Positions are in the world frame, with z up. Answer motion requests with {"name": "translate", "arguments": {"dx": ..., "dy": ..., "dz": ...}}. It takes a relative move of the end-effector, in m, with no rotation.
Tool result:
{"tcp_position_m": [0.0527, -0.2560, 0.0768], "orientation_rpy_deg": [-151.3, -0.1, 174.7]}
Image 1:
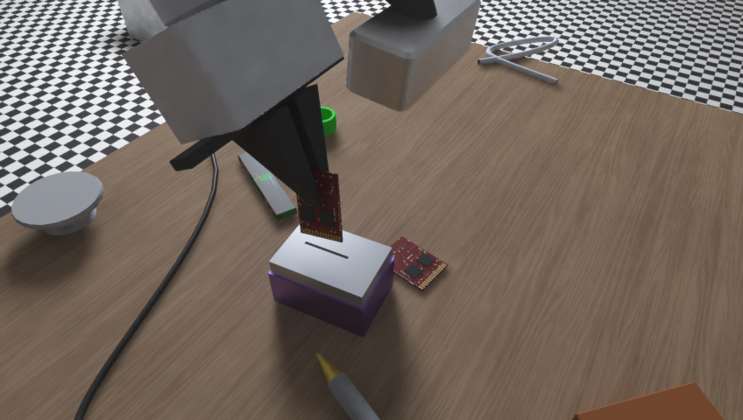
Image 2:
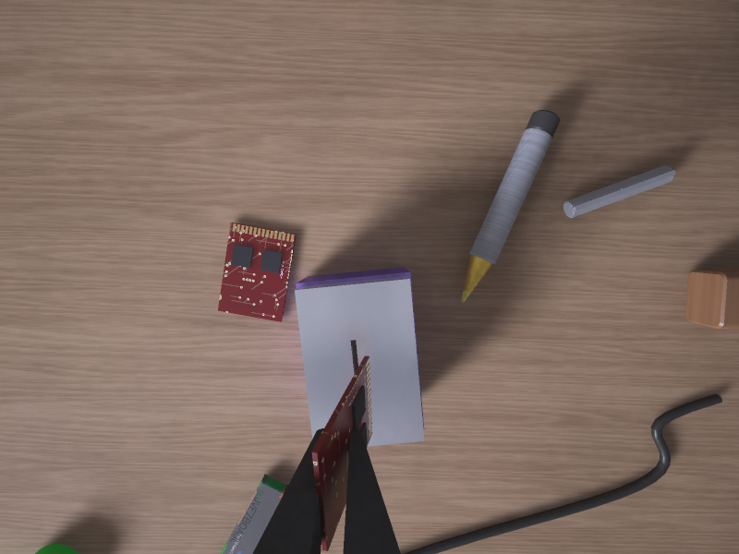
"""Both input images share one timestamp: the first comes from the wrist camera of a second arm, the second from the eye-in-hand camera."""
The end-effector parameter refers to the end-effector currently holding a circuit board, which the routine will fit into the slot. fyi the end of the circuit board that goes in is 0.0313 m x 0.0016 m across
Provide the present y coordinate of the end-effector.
-0.2560
